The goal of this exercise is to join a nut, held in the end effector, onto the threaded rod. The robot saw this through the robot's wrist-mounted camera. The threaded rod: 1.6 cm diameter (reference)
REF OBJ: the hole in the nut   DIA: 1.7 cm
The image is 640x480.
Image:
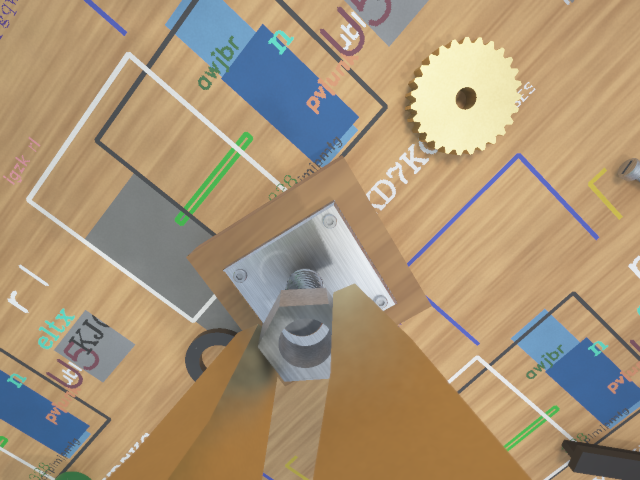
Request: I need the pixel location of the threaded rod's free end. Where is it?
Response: (301, 317)
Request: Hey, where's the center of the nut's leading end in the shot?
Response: (305, 323)
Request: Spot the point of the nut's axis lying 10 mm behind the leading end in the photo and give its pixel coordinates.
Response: (305, 338)
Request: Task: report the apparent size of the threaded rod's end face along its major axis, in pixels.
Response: 41
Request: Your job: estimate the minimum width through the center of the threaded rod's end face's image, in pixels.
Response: 37
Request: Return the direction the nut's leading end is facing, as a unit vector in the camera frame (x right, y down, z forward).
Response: [-0.07, -0.26, 0.96]
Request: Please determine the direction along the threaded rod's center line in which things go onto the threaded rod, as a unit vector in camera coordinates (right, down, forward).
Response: [-0.01, -0.29, 0.96]
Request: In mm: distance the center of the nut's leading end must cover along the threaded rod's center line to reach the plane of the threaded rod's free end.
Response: 3 mm
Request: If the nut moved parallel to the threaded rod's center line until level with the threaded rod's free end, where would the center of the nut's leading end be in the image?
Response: (305, 319)
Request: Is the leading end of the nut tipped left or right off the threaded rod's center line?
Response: left
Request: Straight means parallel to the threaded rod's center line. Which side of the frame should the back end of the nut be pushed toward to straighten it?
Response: Left
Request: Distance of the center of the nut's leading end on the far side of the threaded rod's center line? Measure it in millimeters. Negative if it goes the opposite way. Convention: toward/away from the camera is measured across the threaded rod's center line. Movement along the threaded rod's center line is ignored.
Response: 0
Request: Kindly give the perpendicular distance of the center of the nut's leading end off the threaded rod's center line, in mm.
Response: 1
